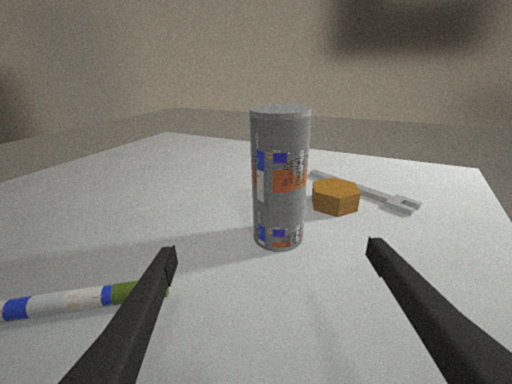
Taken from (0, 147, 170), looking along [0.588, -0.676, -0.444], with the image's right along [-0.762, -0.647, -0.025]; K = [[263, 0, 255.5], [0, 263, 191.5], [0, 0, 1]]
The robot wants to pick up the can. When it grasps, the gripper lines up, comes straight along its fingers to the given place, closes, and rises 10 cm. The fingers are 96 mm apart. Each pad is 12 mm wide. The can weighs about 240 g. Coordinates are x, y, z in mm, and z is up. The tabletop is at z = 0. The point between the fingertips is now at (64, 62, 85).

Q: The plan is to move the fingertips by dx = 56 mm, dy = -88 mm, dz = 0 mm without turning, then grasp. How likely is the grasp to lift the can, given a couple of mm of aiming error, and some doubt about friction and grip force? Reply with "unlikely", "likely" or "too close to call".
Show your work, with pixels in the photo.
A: Open fingertips: (226, 173) and (337, 169)
Their height above the table: 85 mm
Way in: clear.
The fingers overlap it by 2 mm from their tips.
They meet a corner or a slope.
That's too steep for friction to hold.
Answer: unlikely

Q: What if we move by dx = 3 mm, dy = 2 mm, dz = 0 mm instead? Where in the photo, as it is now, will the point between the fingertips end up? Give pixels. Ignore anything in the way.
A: (265, 249)

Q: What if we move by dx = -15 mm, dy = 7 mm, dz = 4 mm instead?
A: (289, 263)

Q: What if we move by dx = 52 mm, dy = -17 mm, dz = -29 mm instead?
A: (227, 240)

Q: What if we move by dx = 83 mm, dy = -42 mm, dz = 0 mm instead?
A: (220, 181)
